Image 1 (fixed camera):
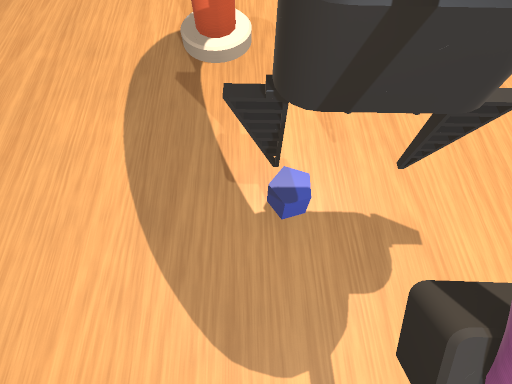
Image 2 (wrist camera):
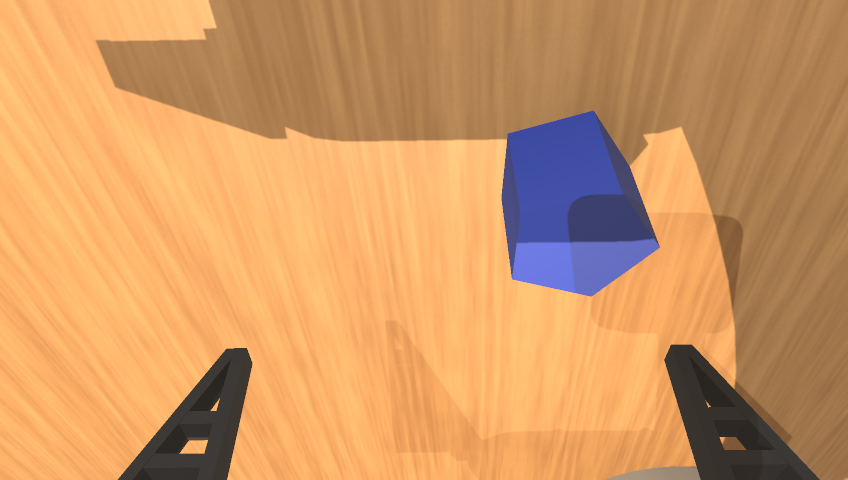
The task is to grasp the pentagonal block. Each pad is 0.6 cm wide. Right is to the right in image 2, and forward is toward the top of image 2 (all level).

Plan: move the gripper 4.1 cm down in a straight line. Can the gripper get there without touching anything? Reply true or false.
false
